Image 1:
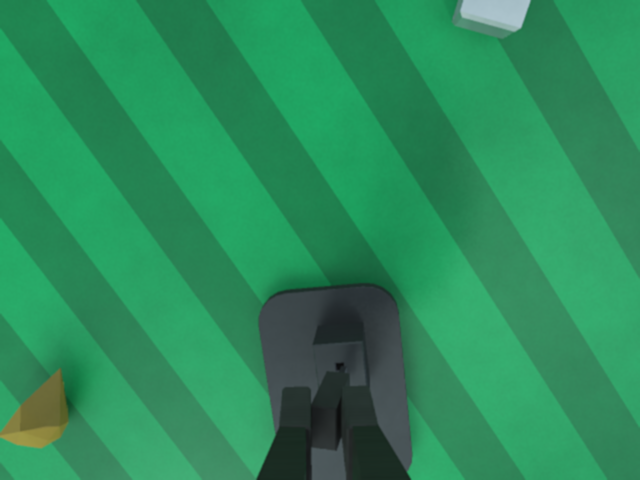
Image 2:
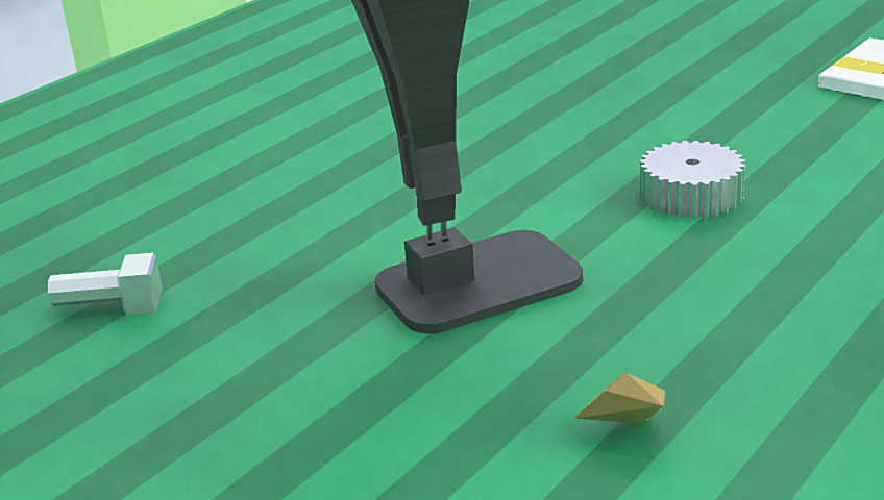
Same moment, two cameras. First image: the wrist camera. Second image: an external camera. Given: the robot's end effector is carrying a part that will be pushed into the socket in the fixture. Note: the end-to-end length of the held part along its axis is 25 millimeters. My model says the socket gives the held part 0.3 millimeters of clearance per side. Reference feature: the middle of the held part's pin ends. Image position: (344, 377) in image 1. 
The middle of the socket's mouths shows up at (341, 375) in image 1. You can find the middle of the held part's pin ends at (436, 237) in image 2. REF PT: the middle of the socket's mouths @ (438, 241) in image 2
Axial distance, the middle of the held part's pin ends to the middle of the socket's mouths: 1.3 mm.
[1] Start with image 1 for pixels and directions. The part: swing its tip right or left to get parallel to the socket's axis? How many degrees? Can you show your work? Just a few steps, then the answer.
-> Tip at (344, 377)
20 mm back along its center line: (328, 417)
If it were straight, that would be at (339, 416)
The difference has a component of 11.1 px left
At about 4.2 px/mm, that's 11.1 / 4.2 = 2.6 mm
Its tail end leans asin(2.6 / 20) = 7° that way, so its tip points right
So: 7° left
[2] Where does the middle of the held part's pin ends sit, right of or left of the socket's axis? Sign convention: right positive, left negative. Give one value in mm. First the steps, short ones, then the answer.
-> Tip at (344, 377), socket at (341, 375)
Gap along the axis ≈ 1.3 mm
Pushed straight in, it lands at (344, 375)
Its miss has a component of 3.1 px right
Scale that way ≈ 3.63 px/mm
Offset = 3.1 / 3.63 = 0.9 mm
So: 0.9
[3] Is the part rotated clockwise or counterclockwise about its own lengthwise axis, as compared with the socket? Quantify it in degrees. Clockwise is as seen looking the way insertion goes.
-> 7° clockwise
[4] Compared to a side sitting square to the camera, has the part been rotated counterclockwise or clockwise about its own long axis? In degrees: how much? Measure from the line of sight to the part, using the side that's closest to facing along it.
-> 19° counterclockwise
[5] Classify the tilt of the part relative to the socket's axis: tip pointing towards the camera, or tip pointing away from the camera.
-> Towards
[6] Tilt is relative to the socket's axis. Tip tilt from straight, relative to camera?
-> 2° toward the camera.
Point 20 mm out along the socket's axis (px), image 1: (336, 414)
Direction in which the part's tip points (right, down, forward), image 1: [0.23, -0.24, 0.94]
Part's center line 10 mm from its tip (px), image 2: (436, 212)
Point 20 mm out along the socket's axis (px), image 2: (433, 188)
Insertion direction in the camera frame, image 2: [0.07, 0.87, 0.48]
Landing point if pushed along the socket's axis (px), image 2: (436, 240)
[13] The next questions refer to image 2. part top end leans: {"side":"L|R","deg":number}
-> {"side":"R","deg":3}
